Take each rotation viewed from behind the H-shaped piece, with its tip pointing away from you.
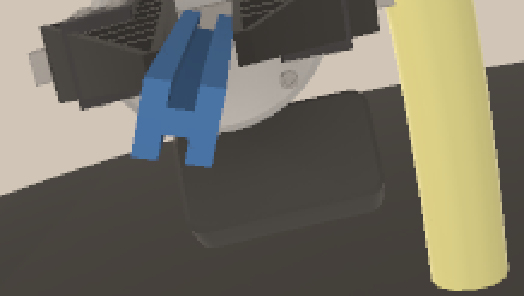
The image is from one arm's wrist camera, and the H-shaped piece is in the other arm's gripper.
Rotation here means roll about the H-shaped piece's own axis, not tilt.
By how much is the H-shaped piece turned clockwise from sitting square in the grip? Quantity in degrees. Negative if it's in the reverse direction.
-22
